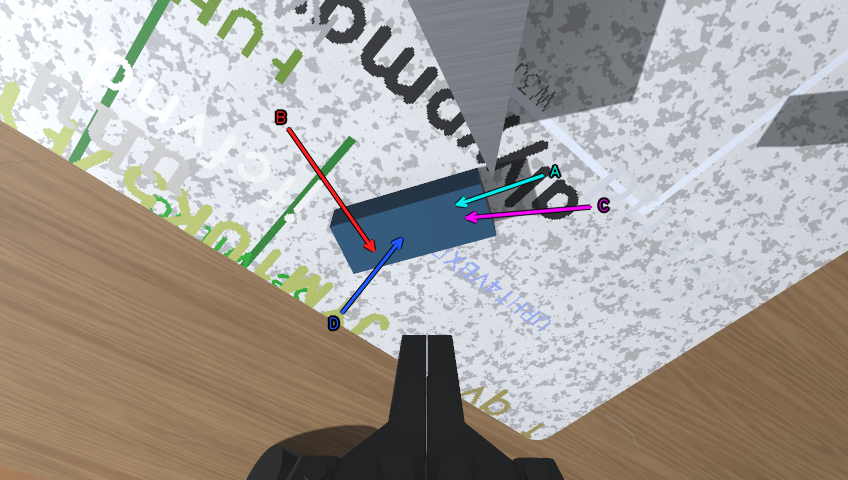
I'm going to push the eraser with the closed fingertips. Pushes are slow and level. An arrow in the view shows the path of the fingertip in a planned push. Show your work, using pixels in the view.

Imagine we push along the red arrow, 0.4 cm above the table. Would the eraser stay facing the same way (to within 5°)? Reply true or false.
Center of mass: [413, 222]
Path: [288, 129] to [373, 249]
Looking along the push, its line passes 1.9 cm right of the center of mass.
Pushing on the right turns it counterclockwise.
Answer: false
